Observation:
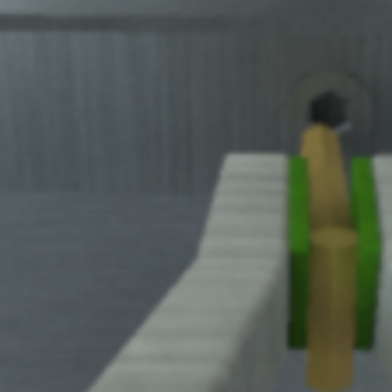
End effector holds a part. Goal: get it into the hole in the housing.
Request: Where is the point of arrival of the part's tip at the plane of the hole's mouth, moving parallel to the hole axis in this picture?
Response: (318, 129)

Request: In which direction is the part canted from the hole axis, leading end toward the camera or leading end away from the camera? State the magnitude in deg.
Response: 1° away

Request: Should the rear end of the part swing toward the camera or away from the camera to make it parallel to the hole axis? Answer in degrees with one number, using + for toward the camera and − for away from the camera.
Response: -1

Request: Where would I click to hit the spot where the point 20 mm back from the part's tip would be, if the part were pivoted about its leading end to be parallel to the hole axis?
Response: (324, 188)

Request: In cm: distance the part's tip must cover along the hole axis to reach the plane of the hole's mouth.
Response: 0.7 cm

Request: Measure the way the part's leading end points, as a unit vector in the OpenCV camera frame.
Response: [0.01, -0.34, 0.94]

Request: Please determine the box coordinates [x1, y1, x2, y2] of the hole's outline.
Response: [311, 95, 347, 132]

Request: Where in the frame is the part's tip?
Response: (319, 142)

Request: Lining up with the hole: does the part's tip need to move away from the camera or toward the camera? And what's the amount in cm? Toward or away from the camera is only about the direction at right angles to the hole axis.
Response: 0.2 cm toward

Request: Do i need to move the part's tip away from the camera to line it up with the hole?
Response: no

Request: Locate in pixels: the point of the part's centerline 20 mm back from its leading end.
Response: (324, 186)

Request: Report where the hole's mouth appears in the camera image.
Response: (329, 114)

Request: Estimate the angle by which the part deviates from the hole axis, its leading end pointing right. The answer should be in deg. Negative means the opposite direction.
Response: 0
